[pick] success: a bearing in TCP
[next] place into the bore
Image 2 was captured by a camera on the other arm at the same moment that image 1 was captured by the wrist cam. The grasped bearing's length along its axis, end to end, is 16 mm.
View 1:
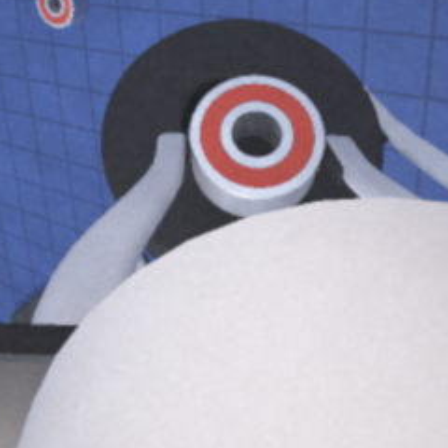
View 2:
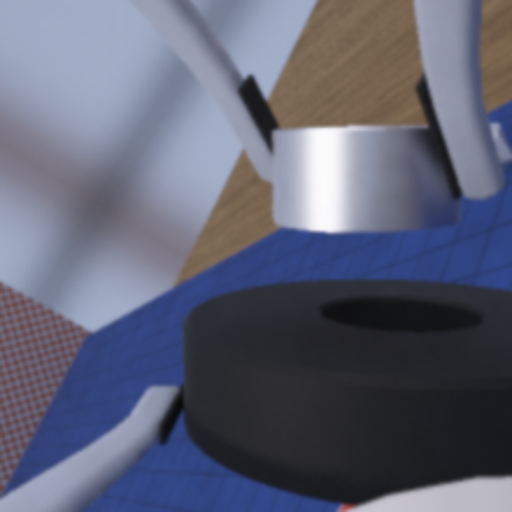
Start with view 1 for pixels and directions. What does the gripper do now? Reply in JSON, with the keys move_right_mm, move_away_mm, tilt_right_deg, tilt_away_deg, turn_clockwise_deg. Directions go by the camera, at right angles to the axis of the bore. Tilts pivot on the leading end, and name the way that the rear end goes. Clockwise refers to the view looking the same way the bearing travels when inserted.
{"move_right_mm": -6.5, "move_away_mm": 19.4, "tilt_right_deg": 1, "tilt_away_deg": 1, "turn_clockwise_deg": 0}
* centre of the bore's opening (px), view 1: (235, 121)
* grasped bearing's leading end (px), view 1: (252, 157)
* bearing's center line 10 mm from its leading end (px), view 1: (255, 143)
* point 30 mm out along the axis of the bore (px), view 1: (240, 72)
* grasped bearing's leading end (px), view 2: (365, 220)
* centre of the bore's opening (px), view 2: (401, 311)
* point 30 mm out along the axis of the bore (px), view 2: (408, 161)
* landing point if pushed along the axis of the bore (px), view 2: (361, 332)
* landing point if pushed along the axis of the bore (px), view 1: (247, 184)
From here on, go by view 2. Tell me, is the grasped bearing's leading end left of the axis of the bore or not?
yes
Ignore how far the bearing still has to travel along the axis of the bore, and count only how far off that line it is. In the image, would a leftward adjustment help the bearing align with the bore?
No
